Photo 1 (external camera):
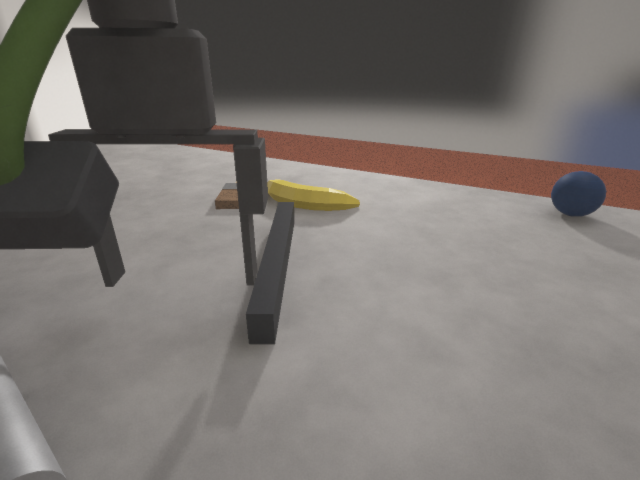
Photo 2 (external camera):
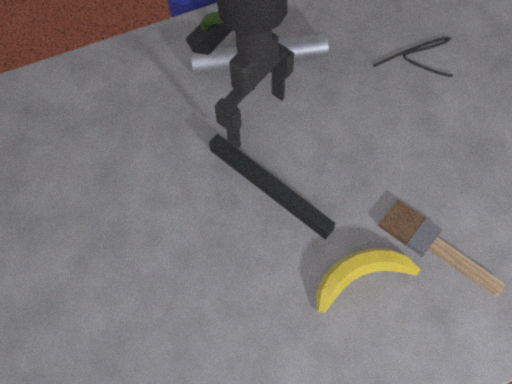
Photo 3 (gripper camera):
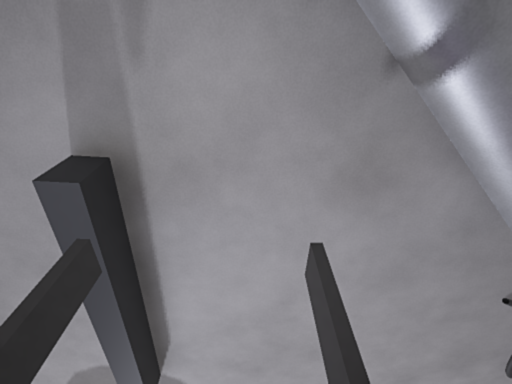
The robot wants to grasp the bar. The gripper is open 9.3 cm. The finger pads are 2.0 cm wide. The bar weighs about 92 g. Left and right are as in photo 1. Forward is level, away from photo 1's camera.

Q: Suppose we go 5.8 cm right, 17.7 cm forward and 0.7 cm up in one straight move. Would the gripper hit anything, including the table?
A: No
